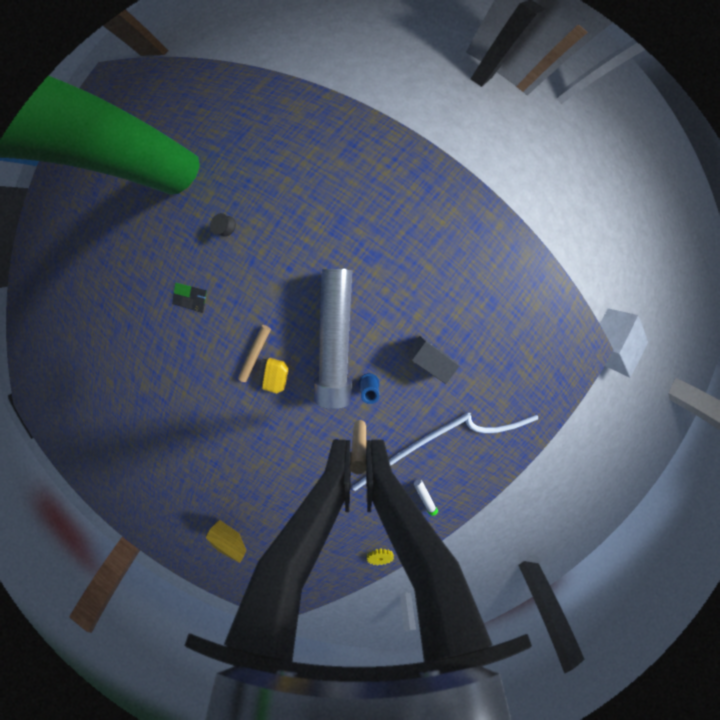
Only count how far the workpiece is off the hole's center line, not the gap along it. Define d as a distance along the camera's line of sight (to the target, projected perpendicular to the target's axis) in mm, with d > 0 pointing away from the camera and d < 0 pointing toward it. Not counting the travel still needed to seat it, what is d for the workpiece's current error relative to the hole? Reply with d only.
10.4
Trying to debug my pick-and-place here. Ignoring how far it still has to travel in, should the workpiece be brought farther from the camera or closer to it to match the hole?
Closer
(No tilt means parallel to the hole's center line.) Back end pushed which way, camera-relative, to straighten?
Away from the camera.
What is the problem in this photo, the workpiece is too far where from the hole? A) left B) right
A
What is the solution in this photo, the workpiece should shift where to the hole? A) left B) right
B
